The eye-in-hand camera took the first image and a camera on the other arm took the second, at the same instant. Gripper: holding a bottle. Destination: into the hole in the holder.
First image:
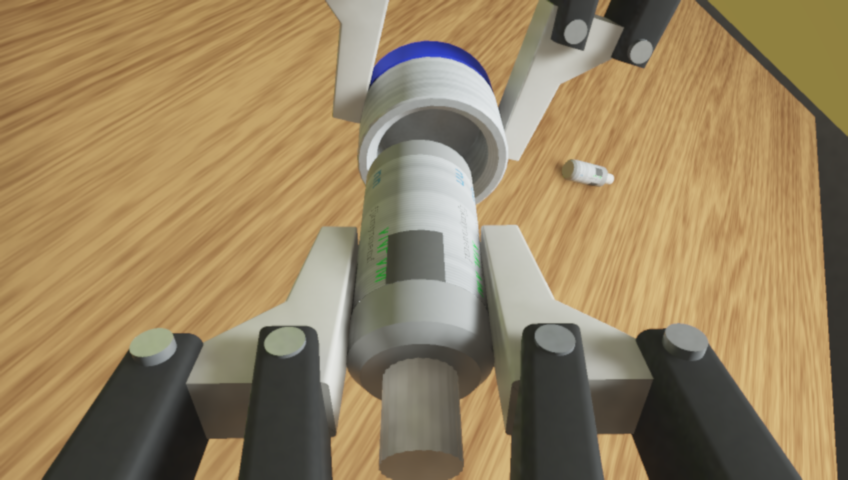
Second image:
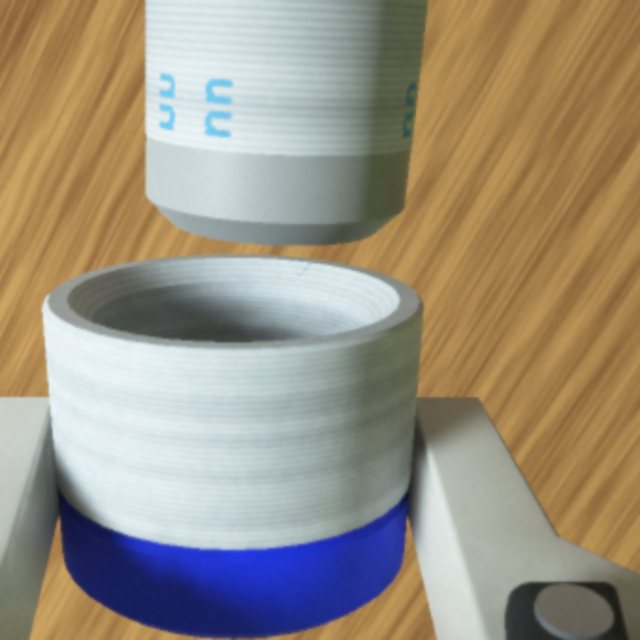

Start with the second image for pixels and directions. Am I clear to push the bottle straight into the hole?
No. Tilt the bottle's rear end 2° to the left, pivoting on its leading end. Move the bottle 3 mm to the left. Then push it straight in.
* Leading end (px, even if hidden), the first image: (418, 178)
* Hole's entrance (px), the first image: (433, 163)
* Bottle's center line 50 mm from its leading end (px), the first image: (420, 417)
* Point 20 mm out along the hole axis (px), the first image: (439, 231)
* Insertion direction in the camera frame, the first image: [-0.05, -0.72, 0.70]
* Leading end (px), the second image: (274, 223)
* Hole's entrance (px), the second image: (233, 293)
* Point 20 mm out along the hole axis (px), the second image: (233, 31)
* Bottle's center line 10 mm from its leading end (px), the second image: (281, 91)
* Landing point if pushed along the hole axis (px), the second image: (272, 293)
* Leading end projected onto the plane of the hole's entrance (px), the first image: (417, 160)
